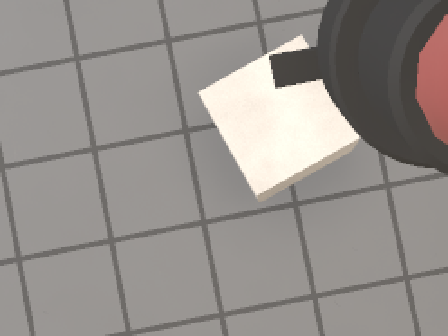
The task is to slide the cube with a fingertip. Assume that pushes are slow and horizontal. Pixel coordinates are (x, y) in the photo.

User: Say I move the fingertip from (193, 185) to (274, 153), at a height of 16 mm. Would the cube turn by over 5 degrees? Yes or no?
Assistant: Yes
